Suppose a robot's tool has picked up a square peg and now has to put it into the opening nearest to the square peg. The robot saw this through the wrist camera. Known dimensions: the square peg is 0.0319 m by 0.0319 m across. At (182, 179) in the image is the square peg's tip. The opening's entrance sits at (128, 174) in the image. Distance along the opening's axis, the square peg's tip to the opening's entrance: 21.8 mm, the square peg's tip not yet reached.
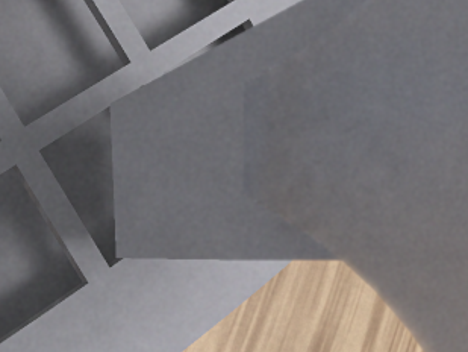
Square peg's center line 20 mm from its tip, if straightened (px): (230, 169)
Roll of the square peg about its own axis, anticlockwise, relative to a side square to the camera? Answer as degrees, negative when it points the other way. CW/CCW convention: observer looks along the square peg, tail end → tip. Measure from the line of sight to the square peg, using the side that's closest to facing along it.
-10
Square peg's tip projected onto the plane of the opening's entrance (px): (140, 187)
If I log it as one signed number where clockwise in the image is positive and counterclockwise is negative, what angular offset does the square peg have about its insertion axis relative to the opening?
31°
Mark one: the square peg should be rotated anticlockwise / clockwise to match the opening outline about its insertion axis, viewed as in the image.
anticlockwise
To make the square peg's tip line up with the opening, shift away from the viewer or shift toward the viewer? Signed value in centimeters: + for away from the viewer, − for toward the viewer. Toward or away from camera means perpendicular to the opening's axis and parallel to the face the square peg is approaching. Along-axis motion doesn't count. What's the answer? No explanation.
-0.2
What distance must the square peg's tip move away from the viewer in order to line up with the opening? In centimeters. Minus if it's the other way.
-0.2
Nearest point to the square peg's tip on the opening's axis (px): (168, 163)
